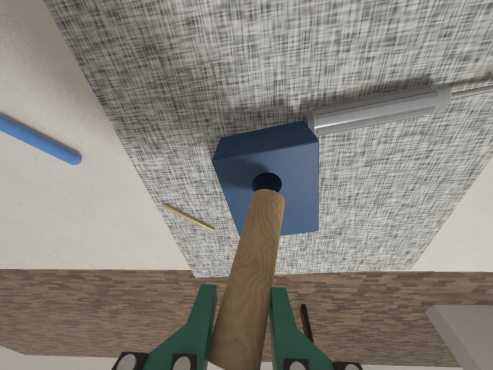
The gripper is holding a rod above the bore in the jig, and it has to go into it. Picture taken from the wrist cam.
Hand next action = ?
Tilt the rod's tail end 15° right and 14° to the near side, pivoting on its leading end. Then guide it straight in.
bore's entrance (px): [266, 185]
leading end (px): [268, 199]
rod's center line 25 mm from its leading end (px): [258, 242]
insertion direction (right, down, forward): [0.03, -0.58, 0.81]
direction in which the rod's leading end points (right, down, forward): [0.25, -0.76, 0.60]
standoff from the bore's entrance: 13.9 mm
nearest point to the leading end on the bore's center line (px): [268, 199]
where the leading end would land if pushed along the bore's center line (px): [266, 185]
